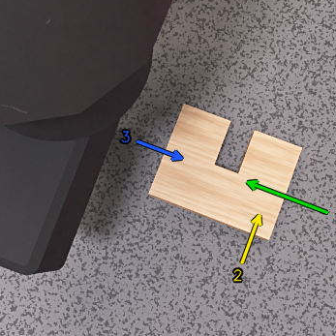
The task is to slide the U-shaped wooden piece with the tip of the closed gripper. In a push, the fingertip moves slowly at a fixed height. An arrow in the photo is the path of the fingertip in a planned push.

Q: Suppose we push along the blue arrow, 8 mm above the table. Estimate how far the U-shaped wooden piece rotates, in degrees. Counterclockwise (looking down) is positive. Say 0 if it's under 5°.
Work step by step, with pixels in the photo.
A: The push goes from (137, 141) to (181, 158).
In the photo, it goes mostly right.
The center of mass is at (223, 174).
The push's line passes through the center of mass.
Pushing right, through the center of mass, slides it with almost no turn.
Answer: 0
